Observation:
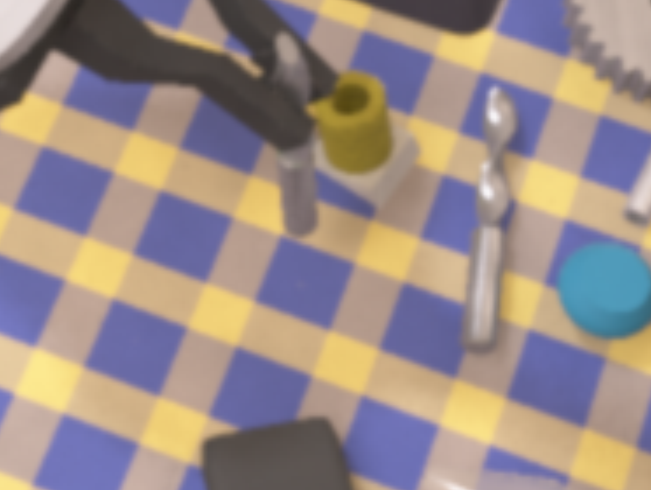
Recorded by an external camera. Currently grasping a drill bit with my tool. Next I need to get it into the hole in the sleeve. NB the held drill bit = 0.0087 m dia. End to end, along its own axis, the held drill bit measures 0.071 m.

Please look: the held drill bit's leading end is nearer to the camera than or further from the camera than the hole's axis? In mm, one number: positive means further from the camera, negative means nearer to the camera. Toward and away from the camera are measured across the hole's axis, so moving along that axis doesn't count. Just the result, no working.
-34.7

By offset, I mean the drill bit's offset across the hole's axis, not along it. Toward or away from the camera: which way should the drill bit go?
Away from the camera

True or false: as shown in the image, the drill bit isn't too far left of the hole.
False

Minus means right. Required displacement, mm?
-17.8 mm

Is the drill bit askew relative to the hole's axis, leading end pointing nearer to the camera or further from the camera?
further

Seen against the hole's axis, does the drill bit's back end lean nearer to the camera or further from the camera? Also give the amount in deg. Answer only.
4° nearer

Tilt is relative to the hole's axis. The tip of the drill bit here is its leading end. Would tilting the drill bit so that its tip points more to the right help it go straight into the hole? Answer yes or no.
yes

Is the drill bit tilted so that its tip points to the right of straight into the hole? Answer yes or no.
no
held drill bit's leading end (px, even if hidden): [300, 224]
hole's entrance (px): [349, 98]
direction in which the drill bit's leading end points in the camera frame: [0.13, 0.58, 0.80]
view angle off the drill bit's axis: 32°
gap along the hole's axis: 0.5 mm
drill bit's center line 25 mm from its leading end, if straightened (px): [286, 162]
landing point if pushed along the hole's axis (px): [300, 225]
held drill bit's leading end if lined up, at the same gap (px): [349, 96]
